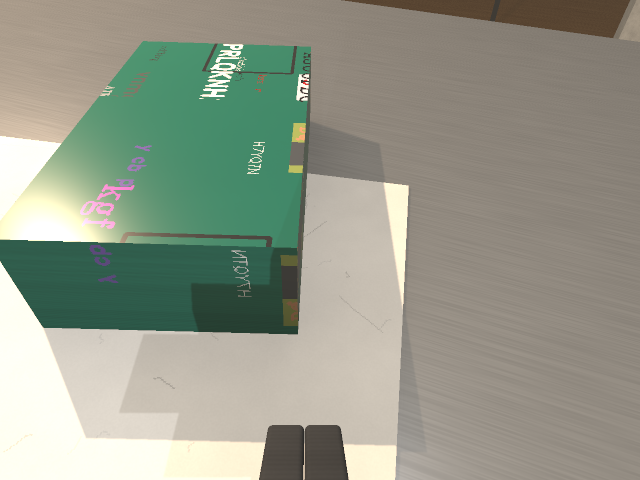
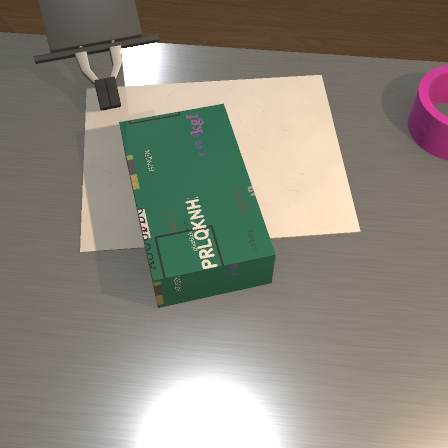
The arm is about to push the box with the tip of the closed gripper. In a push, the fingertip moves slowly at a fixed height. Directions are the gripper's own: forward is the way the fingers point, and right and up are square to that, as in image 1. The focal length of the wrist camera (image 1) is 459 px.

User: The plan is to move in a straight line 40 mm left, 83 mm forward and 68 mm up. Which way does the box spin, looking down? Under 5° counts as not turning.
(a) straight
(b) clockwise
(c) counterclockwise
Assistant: a

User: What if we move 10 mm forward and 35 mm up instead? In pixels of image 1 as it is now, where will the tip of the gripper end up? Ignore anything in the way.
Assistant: (305, 344)

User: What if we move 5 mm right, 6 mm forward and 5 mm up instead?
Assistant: (318, 438)

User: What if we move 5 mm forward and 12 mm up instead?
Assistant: (304, 417)
